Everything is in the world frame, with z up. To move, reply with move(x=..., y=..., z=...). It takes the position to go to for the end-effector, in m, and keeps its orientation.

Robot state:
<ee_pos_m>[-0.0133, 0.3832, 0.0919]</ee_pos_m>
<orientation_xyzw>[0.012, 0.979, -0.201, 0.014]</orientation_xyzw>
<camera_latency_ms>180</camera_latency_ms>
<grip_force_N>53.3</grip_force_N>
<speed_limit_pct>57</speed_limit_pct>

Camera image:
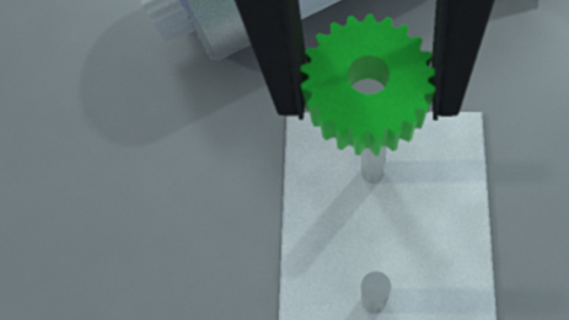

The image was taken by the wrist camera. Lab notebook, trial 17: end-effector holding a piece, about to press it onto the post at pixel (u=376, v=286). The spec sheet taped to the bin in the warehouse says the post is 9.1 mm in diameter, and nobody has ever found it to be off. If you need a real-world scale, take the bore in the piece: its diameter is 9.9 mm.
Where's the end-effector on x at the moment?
-0.0133

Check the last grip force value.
53.3 N

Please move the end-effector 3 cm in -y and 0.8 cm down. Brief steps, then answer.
Now at [-0.0133, 0.3832, 0.0919]
Move by [0.0000, -0.0300, -0.0080]
x: -0.0133 + 0.0000 = -0.0133
y: 0.3832 - 0.0300 = 0.3532
z: 0.0919 - 0.0080 = 0.0839
Answer: move(x=-0.0133, y=0.3532, z=0.0839)
